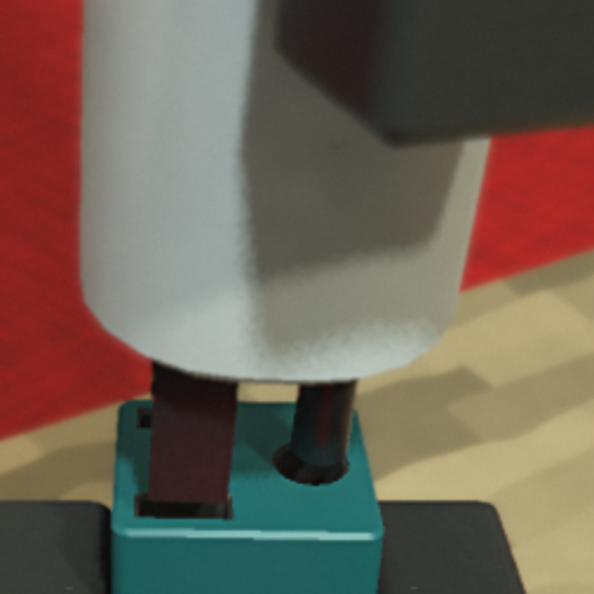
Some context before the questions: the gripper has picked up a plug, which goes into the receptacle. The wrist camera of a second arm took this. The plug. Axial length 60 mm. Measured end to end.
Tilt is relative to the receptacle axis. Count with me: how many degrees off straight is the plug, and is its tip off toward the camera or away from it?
6.2 degrees, away from the camera.
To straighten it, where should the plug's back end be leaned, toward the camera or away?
It should be leaned away from the camera.
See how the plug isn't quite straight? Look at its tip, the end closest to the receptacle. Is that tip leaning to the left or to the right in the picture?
Left
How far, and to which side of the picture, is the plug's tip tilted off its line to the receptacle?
2.4° to the left
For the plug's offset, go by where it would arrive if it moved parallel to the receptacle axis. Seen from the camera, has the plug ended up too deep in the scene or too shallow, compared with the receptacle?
Too shallow
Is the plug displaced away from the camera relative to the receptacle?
No
